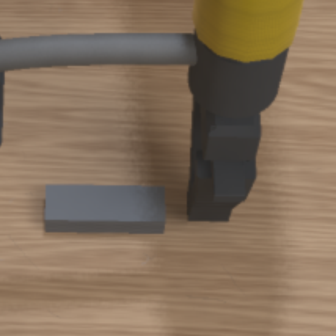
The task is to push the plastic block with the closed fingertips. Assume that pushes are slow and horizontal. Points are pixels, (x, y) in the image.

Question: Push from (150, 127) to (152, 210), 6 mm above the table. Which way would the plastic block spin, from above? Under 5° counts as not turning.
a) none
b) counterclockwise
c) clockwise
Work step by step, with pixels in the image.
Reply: In the image, it goes mostly down.
The center of mass is at (105, 209).
The push's line passes right of the center of mass.
Pushing down, right of the center of mass, turns it clockwise.
Answer: c
